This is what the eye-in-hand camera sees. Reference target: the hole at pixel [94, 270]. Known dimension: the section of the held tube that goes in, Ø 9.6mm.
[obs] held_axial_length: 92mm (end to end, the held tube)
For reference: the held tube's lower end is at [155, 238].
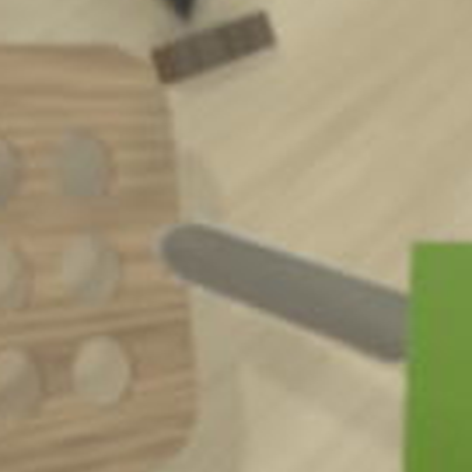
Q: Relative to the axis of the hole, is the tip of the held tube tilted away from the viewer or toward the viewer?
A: toward
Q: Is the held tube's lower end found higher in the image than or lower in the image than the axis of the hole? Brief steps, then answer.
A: Tip at [155, 238], hole at [94, 270]
Gap along the axis ≈ 6.7 mm
Pushed straight in, it lands at [133, 239]
Its miss has a component of 29.3 px toward the top of the picture
Scale that way ≈ 6.8 px/mm
Offset = 29.3 / 6.8 = 4.3 mm
Answer: higher
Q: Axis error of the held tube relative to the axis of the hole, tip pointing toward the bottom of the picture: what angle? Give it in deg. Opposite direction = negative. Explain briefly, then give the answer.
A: Tip at [155, 238]
30 mm back along its center line: [286, 287]
If it were straight, that would be at [278, 230]
The difference has a component of 57.4 px toward the bottom of the picture
At about 7.95 px/mm, that's 57.4 / 7.95 = 7.2 mm
Its tail end leans asin(7.2 / 30) = 14° that way, so its tip points toward the top of the picture
Answer: -14
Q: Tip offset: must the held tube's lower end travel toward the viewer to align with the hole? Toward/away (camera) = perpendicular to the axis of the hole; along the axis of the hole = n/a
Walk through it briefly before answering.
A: Tip at [155, 238], hole at [94, 270]
Gap along the axis ≈ 6.7 mm
Pushed straight in, it lands at [133, 239]
Its miss has a component of 40.5 px away from the viewer
Scale that way ≈ 5.9 px/mm
Offset = 40.5 / 5.9 = 6.9 mm
Answer: yes
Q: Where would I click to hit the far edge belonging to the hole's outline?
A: [125, 268]
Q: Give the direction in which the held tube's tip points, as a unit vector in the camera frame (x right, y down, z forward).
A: [-0.71, -0.15, 0.69]
